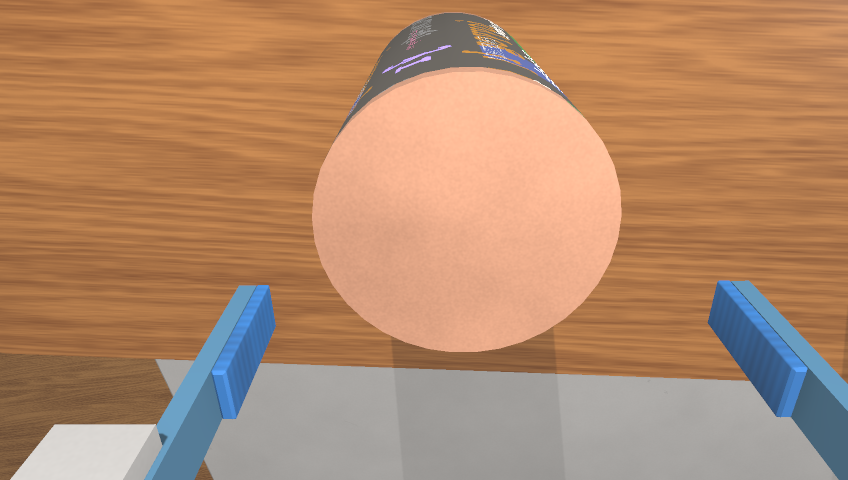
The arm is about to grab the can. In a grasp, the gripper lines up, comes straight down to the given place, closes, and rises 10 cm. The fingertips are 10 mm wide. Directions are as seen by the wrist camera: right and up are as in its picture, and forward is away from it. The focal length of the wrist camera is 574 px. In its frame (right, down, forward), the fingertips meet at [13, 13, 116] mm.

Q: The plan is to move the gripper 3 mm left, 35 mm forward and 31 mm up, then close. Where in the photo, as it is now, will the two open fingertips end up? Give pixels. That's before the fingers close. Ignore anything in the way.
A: [298, 172] and [633, 167]

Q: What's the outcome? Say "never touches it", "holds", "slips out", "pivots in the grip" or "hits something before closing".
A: holds

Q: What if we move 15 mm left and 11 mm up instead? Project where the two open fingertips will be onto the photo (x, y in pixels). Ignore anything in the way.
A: [198, 252] and [635, 247]

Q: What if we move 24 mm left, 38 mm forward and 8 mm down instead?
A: [223, 319] and [550, 316]

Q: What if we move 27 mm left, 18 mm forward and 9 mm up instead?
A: [179, 257] and [555, 253]

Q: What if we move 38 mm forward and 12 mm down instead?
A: [310, 334] and [639, 332]

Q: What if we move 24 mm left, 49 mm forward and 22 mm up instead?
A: [234, 209] and [541, 205]

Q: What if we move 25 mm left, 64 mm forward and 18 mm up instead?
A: [246, 226] and [527, 222]
